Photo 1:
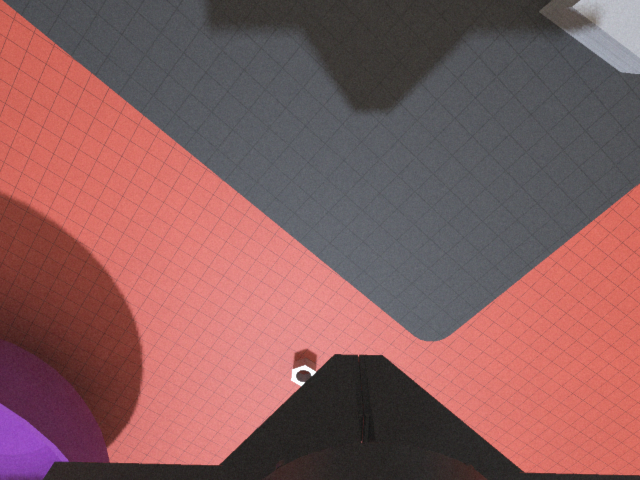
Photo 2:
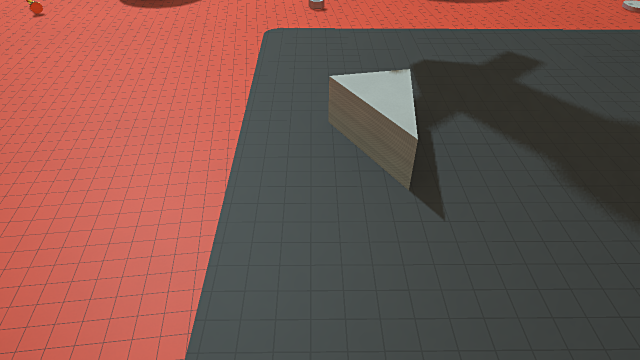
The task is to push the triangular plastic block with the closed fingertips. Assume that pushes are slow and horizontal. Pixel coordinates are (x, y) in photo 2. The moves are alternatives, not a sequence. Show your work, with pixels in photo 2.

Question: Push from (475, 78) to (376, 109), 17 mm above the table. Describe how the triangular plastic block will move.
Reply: Center of mass: (380, 115)
Looking along the push, its line passes 2 mm right of the center of mass.
The fingertip meets that side 37° from head-on, so it slides along it, and the force ends up right of the center of mass.
That turns it counterclockwise.
Answer: It slides, and turns counterclockwise by about 45° (seen from above).

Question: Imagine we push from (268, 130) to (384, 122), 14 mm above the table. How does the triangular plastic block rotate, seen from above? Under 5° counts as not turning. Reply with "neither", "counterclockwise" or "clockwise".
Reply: Center of mass: (380, 115)
Looking along the push, its line passes 7 mm right of the center of mass.
Pushing on the right turns it counterclockwise.
Answer: counterclockwise

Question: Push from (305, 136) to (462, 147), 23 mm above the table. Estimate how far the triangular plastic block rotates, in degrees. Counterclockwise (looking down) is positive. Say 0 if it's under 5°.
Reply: Center of mass: (380, 115)
Looking along the push, its line passes 38 mm right of the center of mass.
Pushing on the right turns it counterclockwise.
Answer: 28
